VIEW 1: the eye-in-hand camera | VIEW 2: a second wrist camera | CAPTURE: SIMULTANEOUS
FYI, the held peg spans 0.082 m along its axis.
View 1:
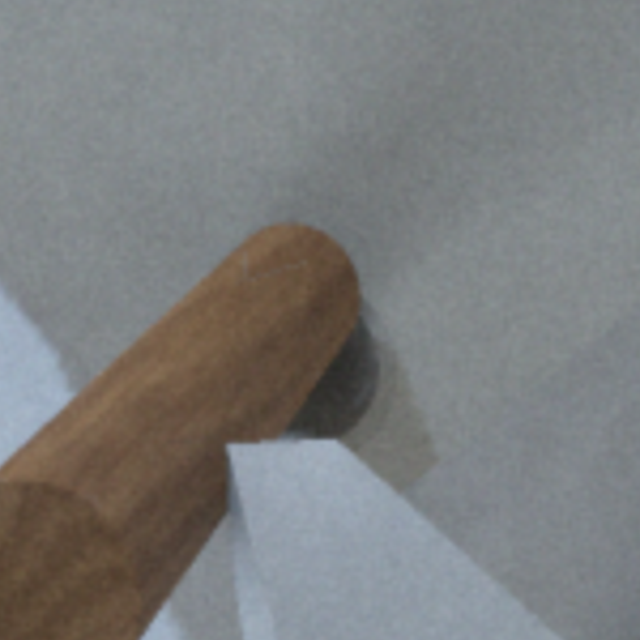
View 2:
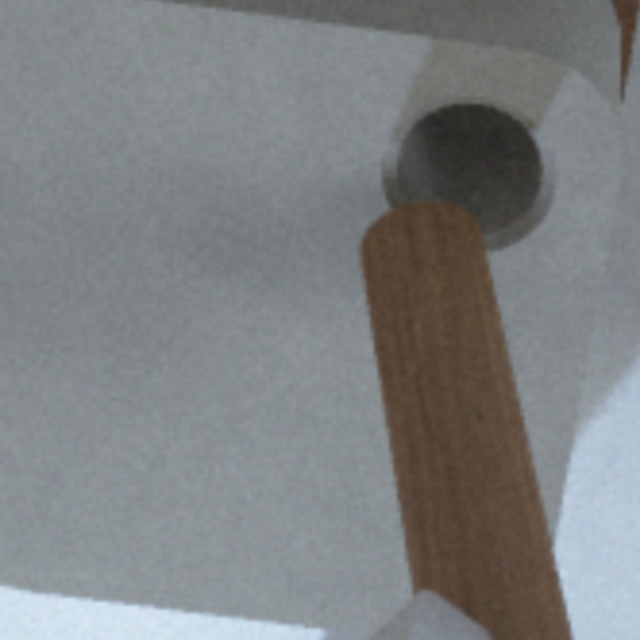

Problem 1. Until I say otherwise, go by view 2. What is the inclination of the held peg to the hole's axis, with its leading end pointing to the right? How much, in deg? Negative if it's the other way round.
-13

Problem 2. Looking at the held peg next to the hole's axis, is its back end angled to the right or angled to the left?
Right

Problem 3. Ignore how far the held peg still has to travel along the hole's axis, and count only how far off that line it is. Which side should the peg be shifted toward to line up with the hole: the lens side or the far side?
the lens side

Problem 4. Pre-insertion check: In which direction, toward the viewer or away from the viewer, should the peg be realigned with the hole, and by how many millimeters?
Toward the viewer, 7.4 mm

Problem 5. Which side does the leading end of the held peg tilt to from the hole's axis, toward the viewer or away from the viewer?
Toward

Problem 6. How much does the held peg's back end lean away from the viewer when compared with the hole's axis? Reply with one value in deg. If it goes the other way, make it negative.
+10
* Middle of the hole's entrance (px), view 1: [301, 373]
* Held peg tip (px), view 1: [291, 293]
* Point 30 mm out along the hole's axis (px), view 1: [338, 469]
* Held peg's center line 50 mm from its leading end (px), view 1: [163, 441]
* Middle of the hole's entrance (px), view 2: [469, 176]
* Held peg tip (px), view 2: [421, 249]
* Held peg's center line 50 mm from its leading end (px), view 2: [493, 623]
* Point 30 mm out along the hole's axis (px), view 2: [450, 328]
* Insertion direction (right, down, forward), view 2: [0.05, -0.56, 0.83]
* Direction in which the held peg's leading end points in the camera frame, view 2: [-0.14, -0.71, 0.69]
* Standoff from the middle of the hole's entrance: 3.3 mm
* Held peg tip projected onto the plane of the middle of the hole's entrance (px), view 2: [424, 234]
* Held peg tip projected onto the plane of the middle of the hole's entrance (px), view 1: [288, 285]

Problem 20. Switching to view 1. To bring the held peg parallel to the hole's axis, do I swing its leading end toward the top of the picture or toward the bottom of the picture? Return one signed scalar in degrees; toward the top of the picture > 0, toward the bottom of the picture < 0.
0
